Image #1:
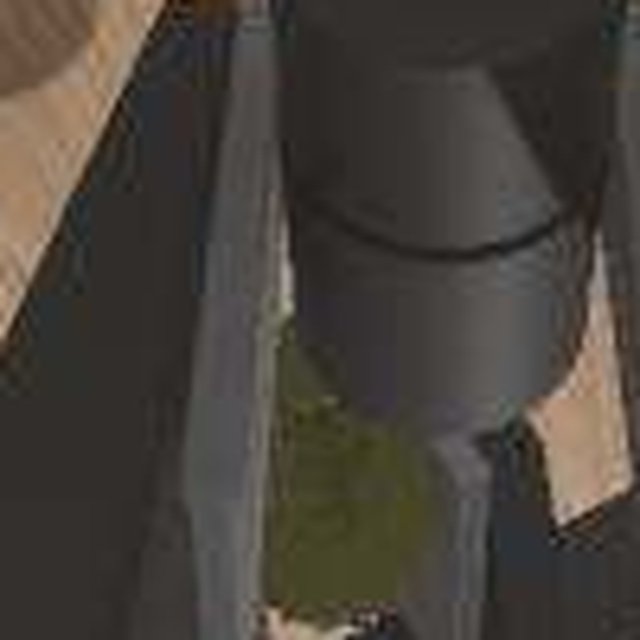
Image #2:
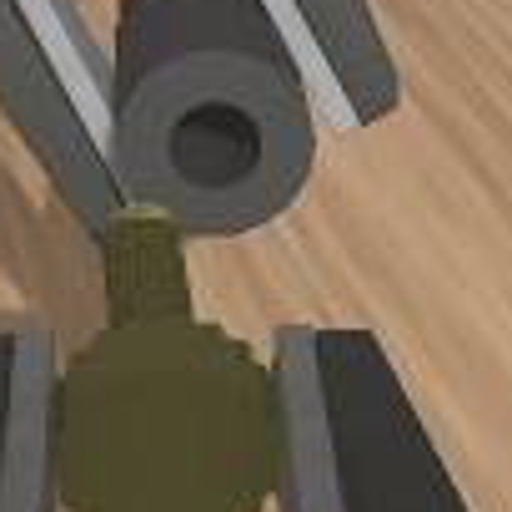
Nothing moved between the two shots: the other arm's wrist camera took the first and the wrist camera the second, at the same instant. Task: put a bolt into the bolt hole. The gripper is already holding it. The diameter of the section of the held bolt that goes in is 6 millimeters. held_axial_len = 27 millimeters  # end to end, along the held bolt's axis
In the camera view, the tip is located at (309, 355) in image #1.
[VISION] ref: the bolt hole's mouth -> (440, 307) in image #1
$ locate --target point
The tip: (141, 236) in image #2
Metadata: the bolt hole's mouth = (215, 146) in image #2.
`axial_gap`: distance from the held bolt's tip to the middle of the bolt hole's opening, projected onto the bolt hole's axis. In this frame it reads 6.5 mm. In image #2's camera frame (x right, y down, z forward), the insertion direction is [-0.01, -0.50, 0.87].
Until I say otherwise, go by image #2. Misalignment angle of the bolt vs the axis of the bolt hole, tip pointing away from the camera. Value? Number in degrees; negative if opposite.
-4.2
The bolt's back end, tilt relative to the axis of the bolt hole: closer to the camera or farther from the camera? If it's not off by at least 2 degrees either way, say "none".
farther
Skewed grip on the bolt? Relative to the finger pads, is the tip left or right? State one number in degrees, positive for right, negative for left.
-3.1
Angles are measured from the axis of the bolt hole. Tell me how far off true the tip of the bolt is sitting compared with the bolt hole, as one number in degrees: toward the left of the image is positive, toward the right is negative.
2.9°
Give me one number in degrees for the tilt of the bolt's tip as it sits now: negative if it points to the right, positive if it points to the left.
+2.9°
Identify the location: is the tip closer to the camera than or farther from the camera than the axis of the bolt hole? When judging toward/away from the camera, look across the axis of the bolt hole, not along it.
farther
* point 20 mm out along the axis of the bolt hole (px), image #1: (436, 483)
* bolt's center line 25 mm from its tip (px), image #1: (329, 520)
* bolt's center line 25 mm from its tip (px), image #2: (166, 447)
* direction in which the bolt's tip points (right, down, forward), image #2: [-0.06, -0.56, 0.83]
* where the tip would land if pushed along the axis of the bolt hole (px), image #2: (140, 198)
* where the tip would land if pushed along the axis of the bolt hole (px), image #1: (304, 292)
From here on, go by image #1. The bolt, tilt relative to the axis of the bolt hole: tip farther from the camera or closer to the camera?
closer
